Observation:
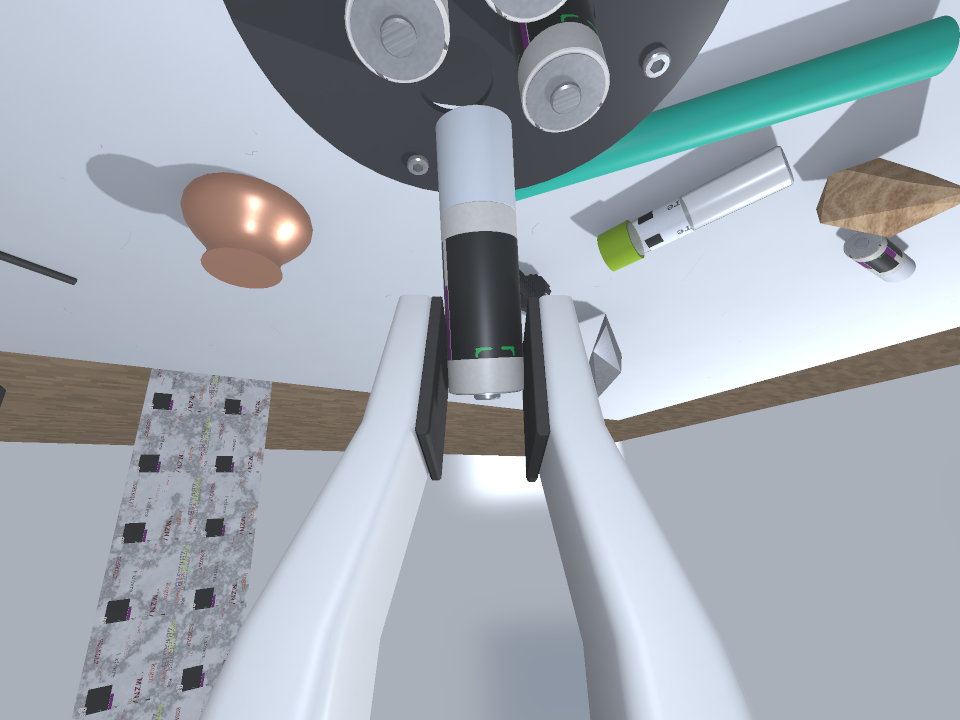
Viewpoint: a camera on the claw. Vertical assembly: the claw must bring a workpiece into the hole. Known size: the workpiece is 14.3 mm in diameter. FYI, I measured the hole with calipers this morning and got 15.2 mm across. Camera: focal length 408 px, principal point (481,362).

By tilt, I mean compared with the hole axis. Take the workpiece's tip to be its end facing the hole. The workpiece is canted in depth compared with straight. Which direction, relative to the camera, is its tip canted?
Toward the camera
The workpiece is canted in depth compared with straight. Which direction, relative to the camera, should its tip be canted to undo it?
Away from the camera
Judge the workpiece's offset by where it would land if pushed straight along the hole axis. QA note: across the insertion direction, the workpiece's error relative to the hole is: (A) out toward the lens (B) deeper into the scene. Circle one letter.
B
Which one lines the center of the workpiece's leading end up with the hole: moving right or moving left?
left
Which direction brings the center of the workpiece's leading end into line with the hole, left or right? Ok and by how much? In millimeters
left, 2.8 mm
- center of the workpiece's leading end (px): (473,127)
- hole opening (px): (454,78)
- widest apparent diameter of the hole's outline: 79 px
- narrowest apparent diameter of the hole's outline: 78 px
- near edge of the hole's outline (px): (450,36)
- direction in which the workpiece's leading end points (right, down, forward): [-0.05, -1.00, 0.00]
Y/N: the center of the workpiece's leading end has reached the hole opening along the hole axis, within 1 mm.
no
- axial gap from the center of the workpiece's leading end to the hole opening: 11.2 mm
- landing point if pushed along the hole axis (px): (469,86)
